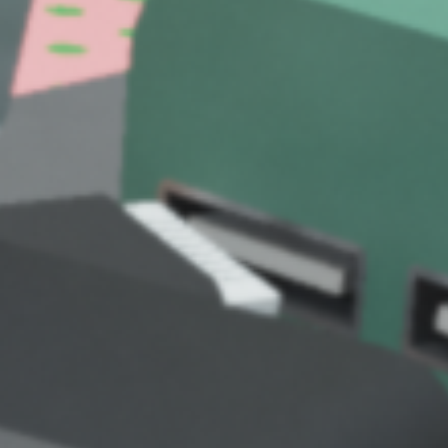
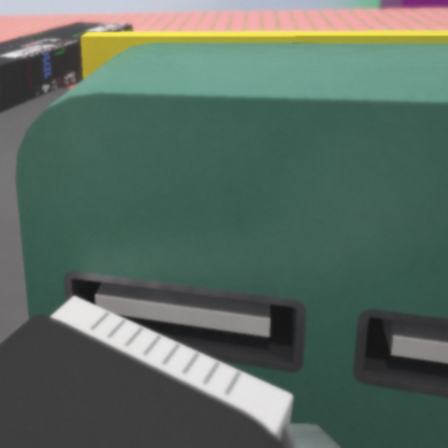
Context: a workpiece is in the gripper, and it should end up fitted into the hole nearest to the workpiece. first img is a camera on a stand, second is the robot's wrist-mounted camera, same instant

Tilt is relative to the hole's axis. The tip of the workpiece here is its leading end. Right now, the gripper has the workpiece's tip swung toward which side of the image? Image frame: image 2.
Right

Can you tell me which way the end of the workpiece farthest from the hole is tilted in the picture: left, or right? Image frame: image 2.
Left

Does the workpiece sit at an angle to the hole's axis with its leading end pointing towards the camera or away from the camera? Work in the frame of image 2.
towards

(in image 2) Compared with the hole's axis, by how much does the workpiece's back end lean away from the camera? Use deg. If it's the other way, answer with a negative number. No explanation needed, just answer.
4.7

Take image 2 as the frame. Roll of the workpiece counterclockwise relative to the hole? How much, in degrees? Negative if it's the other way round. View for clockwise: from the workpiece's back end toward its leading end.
-3.1

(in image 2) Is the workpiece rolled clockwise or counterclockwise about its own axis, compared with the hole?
clockwise

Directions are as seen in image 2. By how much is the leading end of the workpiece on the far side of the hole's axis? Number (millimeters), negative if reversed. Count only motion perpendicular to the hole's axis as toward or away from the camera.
1
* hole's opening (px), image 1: [258, 257]
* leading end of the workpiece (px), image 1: [214, 282]
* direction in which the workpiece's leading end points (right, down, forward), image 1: [0.88, -0.12, 0.47]
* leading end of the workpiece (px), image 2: [170, 365]
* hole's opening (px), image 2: [177, 319]
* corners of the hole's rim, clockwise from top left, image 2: [71, 277], [296, 307], [293, 365], [74, 330]
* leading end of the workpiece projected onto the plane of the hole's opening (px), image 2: [178, 329]
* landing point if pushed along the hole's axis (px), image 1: [257, 270]
